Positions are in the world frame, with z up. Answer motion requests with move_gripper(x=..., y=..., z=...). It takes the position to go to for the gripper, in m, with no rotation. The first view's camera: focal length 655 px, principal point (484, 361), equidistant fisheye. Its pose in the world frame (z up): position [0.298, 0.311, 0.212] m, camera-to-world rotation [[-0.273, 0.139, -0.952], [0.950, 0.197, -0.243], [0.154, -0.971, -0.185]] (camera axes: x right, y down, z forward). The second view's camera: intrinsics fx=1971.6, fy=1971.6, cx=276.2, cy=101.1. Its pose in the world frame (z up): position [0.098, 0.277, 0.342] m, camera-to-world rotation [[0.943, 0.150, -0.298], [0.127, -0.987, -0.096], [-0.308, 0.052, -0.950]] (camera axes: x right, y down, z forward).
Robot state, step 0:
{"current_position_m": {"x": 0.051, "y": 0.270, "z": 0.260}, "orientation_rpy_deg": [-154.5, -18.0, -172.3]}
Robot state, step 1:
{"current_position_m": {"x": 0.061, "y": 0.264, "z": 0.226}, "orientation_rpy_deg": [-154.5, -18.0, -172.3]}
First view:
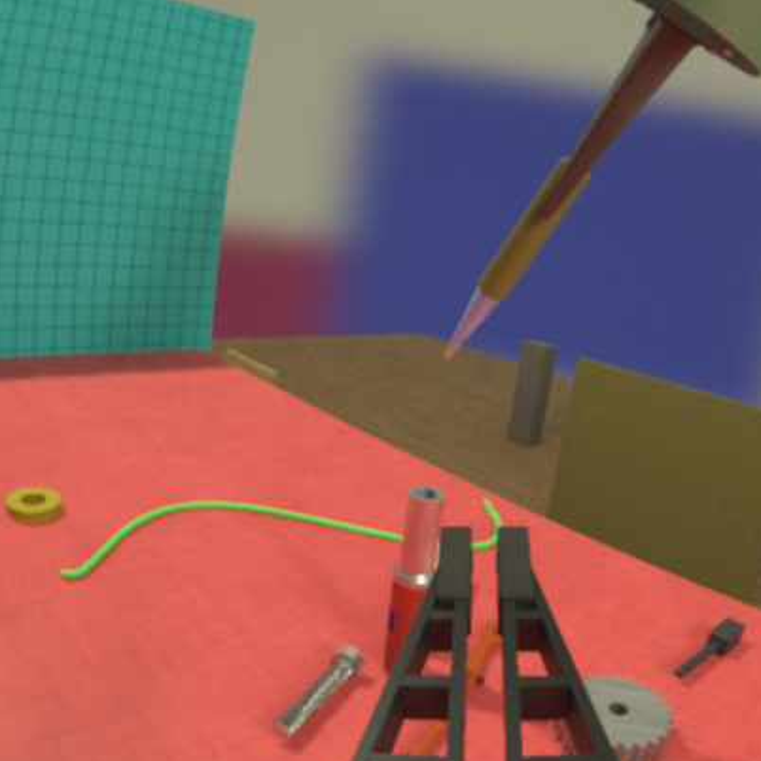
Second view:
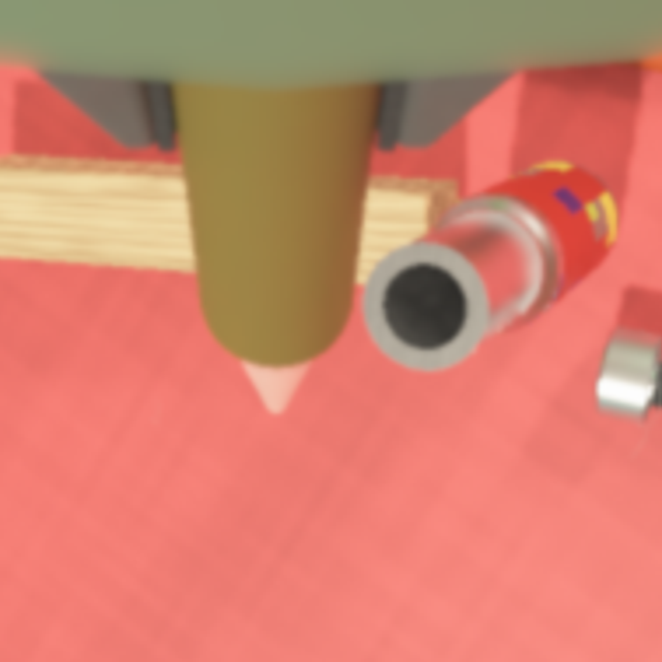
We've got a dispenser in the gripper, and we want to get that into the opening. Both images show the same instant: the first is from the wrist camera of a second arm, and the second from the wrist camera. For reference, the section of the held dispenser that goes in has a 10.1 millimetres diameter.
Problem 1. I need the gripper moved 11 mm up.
move_gripper(x=0.061, y=0.264, z=0.237)

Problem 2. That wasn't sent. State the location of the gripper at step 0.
{"x": 0.051, "y": 0.270, "z": 0.260}

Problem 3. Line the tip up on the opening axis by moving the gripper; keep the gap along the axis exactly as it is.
move_gripper(x=0.061, y=0.264, z=0.226)

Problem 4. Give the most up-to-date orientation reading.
[-154.5, -18.0, -172.3]
